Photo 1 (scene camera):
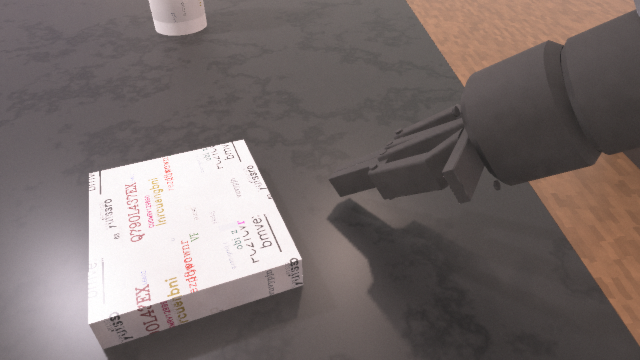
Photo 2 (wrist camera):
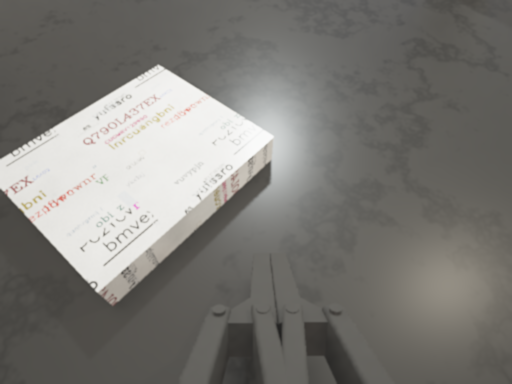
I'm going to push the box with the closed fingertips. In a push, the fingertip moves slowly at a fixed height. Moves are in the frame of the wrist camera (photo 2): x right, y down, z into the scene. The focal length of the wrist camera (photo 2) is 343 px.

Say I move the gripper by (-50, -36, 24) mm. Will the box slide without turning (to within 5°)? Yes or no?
Yes

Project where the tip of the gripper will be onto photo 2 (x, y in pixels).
(175, 190)

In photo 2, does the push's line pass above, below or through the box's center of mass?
Through it
